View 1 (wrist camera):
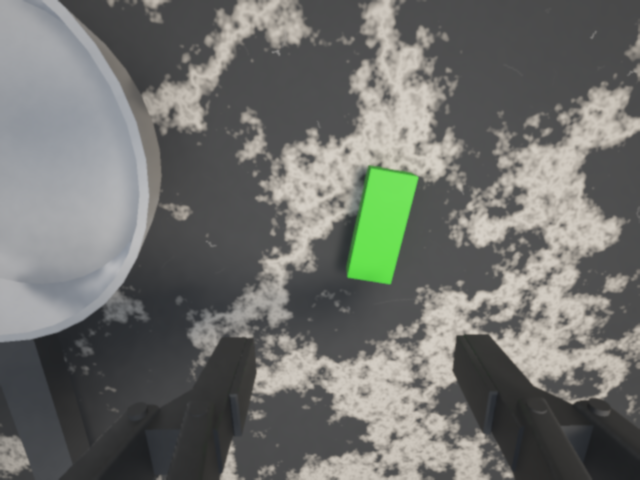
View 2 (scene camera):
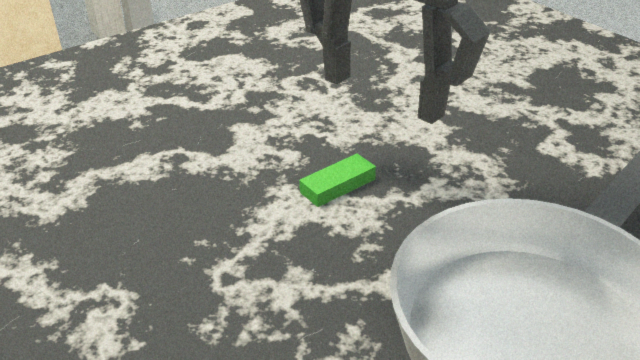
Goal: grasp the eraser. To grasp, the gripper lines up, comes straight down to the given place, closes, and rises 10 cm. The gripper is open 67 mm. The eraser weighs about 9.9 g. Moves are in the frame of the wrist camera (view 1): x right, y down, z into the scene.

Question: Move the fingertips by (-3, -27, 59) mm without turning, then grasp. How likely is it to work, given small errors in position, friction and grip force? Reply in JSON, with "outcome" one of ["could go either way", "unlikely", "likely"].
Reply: {"outcome": "could go either way"}

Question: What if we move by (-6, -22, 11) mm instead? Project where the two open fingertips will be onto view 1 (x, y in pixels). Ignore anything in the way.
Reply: (243, 285) and (425, 282)

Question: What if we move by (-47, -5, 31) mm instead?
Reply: (156, 321) and (315, 319)

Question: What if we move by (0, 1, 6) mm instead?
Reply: (258, 353) and (448, 351)

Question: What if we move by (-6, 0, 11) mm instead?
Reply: (243, 346) and (425, 344)
